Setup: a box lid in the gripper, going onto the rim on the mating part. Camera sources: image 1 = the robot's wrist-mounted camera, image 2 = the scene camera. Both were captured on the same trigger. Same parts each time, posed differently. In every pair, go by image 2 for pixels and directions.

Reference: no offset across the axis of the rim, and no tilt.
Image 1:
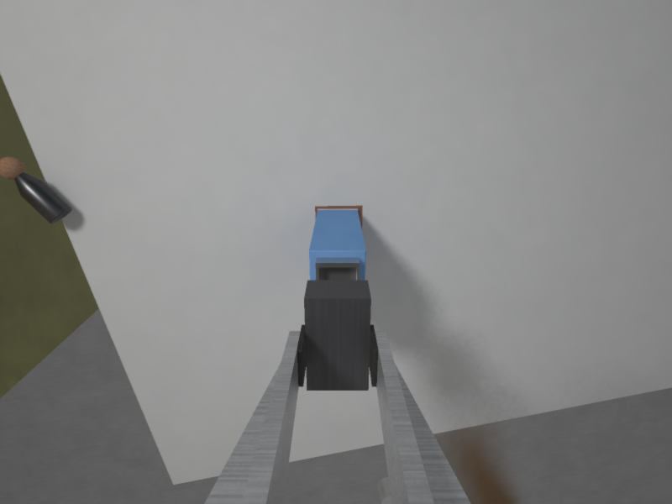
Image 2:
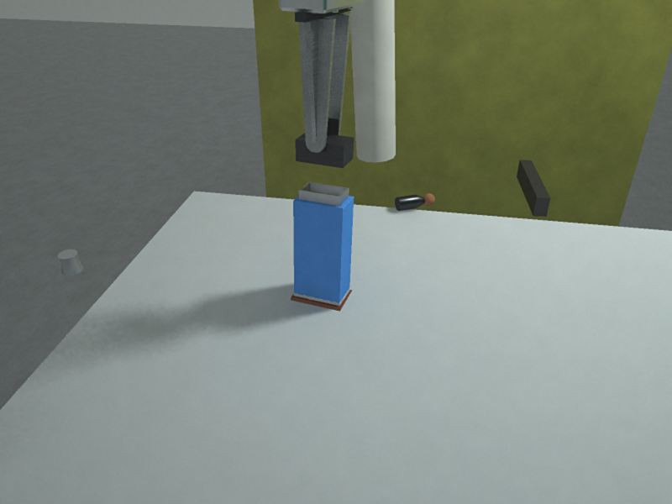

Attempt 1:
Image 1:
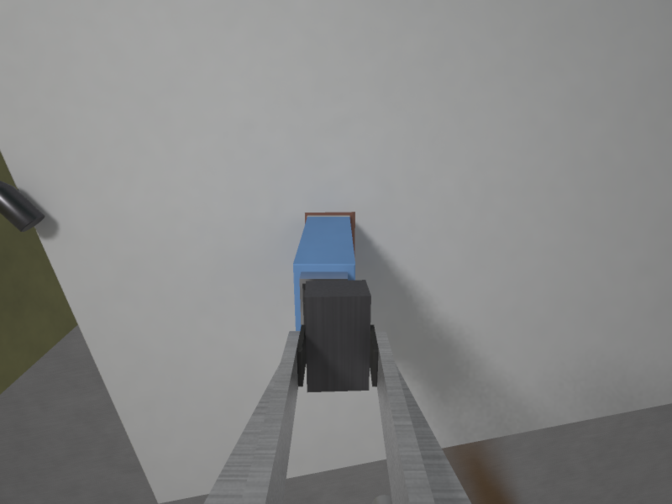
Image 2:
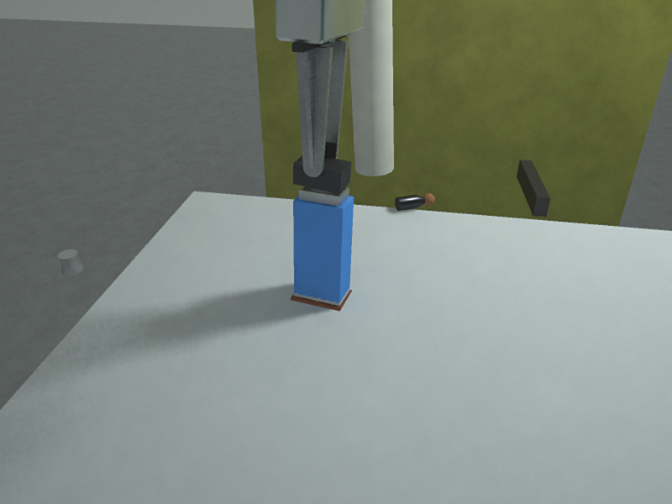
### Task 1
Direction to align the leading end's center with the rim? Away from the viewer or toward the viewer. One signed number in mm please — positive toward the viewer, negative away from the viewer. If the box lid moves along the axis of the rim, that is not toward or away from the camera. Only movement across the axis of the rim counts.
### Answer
-5
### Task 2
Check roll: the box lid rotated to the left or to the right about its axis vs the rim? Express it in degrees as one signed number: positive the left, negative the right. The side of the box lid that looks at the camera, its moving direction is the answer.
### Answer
0
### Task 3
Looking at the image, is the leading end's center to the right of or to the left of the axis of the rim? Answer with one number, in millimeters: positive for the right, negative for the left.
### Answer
-2
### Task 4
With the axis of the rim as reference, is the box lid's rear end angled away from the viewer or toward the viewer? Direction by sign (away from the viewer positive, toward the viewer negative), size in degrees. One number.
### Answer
-4
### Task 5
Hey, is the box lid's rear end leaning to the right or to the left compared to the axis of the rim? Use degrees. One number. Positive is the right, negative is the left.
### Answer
2
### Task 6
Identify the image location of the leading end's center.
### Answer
[321, 183]
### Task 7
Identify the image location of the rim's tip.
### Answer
[324, 189]
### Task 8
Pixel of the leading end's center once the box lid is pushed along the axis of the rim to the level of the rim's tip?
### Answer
[321, 191]

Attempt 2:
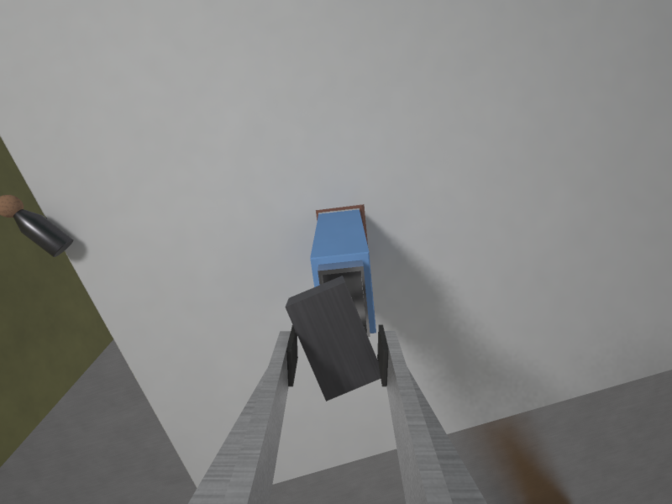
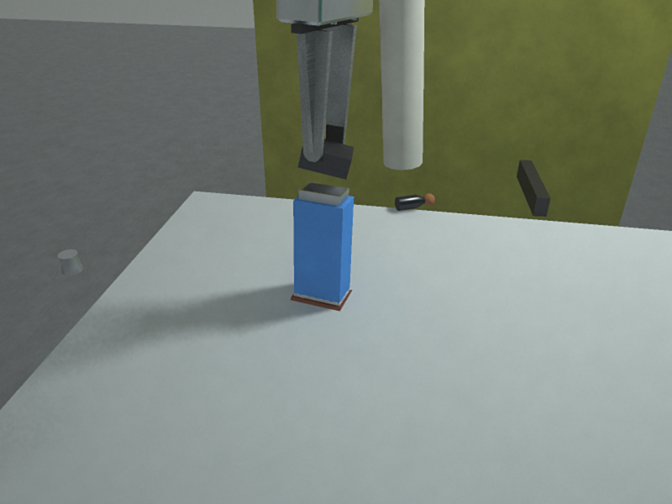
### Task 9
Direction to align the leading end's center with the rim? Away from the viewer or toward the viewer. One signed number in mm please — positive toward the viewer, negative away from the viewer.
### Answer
6
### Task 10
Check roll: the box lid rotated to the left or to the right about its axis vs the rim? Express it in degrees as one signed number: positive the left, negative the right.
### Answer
-16
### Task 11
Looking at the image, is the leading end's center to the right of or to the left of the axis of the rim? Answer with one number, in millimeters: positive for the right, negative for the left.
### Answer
-1
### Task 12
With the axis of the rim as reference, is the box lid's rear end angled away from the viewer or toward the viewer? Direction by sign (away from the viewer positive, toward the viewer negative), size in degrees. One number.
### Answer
-9
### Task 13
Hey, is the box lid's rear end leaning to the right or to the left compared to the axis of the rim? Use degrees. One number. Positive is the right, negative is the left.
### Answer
11
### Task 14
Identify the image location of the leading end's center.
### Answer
[323, 166]
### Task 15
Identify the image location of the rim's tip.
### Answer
[324, 189]
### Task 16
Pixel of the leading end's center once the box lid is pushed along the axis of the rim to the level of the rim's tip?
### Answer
[323, 186]
